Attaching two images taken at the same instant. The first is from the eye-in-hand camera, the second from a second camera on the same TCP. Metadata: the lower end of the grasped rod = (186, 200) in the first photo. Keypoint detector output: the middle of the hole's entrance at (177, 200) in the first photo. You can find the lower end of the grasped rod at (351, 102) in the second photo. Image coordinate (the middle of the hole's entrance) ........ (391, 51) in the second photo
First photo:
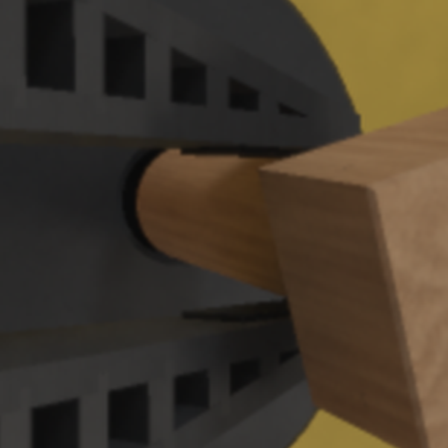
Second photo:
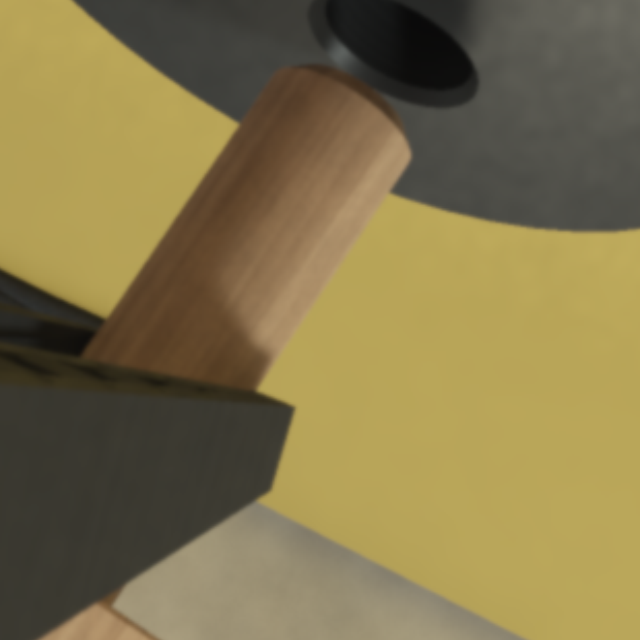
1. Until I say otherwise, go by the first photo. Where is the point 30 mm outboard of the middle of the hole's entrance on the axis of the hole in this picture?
(267, 200)
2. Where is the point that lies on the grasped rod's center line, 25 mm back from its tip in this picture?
(263, 219)
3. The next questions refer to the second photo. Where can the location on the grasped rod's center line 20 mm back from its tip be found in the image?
(239, 269)
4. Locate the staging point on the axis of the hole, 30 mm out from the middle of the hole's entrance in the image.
(247, 305)
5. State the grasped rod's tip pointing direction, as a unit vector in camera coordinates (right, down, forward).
[0.56, -0.82, 0.08]
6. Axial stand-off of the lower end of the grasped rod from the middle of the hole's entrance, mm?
7.4 mm
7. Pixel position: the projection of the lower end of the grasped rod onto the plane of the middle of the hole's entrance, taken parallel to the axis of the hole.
(386, 40)
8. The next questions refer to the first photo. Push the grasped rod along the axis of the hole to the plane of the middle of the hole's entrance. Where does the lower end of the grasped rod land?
(166, 200)
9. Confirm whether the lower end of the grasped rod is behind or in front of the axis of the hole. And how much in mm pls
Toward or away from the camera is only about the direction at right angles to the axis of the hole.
1.7 mm in front
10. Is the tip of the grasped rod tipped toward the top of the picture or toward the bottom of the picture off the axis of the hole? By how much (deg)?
5 degrees up
